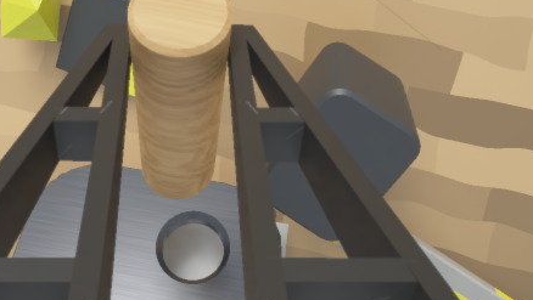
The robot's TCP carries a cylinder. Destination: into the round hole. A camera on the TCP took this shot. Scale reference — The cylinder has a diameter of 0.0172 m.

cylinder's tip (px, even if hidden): (178, 165)
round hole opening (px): (192, 246)
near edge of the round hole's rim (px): (196, 277)
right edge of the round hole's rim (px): (223, 241)
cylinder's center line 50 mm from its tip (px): (179, 47)
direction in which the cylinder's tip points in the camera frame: [-0.02, 0.59, 0.81]
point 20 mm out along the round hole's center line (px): (189, 216)
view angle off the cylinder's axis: 24°
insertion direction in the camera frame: [0.05, 0.65, 0.76]
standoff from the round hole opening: 42.3 mm
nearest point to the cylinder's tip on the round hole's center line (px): (183, 176)
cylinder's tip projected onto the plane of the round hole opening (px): (187, 236)
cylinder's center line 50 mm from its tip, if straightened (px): (159, 32)
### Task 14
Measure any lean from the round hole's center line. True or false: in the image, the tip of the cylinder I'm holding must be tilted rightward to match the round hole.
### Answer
True
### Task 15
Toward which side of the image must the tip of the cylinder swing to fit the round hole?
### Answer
Right
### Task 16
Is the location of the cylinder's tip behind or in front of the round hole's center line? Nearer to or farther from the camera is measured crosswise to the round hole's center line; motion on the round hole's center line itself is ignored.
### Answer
behind
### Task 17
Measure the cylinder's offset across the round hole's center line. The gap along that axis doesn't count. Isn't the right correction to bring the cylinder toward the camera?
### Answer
Yes
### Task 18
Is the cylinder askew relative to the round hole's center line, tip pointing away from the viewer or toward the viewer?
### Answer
away
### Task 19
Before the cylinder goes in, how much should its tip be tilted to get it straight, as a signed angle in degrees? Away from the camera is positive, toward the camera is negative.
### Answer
-4°
